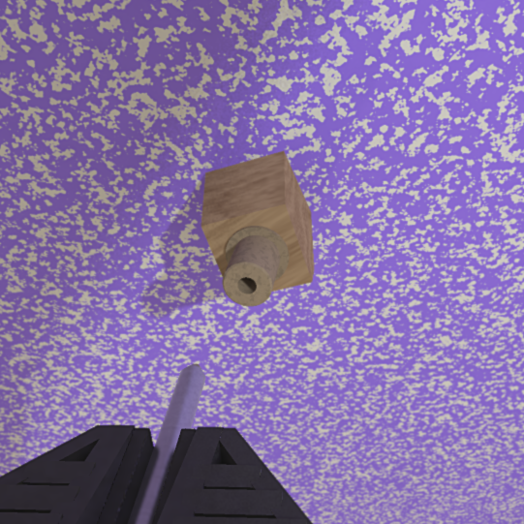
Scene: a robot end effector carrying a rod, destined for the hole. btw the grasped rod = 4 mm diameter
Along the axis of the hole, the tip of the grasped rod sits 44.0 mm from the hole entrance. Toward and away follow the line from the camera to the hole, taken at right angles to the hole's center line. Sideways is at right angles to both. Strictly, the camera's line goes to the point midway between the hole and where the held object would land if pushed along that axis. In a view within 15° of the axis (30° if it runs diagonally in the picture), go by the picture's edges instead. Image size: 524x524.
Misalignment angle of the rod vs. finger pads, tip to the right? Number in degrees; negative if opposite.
0
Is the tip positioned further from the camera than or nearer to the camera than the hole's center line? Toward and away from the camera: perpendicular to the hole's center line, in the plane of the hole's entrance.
nearer
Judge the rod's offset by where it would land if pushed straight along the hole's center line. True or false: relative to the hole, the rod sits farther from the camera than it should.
False
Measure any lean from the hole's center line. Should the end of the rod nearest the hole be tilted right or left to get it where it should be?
right
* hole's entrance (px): (247, 285)
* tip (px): (195, 367)
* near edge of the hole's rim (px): (250, 277)
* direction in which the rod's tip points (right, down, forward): [0.03, -0.55, 0.83]
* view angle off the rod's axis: 39°
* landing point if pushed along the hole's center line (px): (243, 246)
